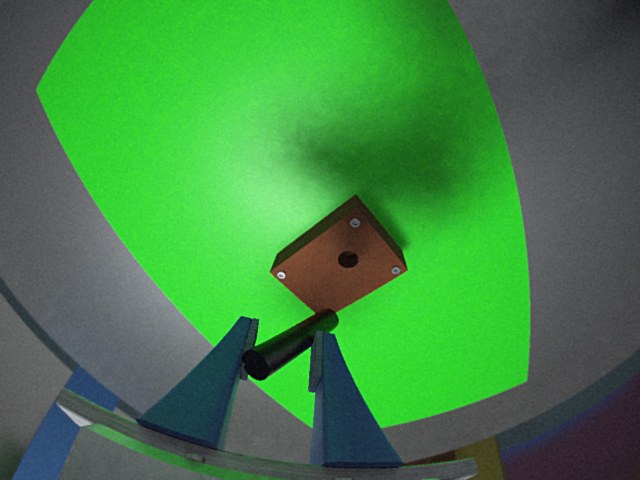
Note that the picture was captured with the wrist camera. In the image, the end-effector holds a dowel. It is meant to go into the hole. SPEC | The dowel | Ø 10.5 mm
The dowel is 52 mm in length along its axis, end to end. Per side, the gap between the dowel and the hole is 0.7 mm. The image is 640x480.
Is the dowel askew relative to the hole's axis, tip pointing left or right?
right
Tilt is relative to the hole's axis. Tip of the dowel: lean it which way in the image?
Left
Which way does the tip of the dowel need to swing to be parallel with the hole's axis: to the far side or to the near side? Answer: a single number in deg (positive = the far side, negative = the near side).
-26
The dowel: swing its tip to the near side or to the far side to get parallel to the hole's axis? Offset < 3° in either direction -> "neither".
near side
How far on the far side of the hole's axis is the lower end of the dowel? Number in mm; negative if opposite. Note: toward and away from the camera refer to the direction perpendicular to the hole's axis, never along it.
5
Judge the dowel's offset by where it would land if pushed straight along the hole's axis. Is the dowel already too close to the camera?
No
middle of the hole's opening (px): (348, 259)
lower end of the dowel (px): (328, 319)
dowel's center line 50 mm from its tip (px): (259, 363)
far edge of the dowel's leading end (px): (325, 329)
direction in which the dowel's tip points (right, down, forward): [0.45, -0.04, 0.89]
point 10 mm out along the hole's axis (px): (348, 270)
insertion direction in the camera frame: [0.09, -0.49, 0.87]
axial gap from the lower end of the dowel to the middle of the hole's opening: 43 mm
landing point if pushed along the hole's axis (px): (333, 265)
